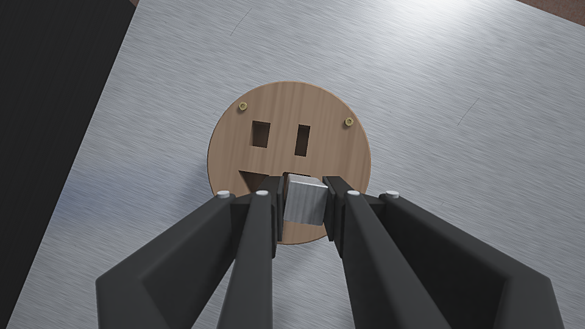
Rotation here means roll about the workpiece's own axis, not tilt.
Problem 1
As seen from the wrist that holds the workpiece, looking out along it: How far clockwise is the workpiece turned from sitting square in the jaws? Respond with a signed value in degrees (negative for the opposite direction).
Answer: +9

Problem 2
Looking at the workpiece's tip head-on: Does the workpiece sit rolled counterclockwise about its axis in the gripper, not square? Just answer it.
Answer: yes

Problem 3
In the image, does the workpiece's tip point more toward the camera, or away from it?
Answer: away
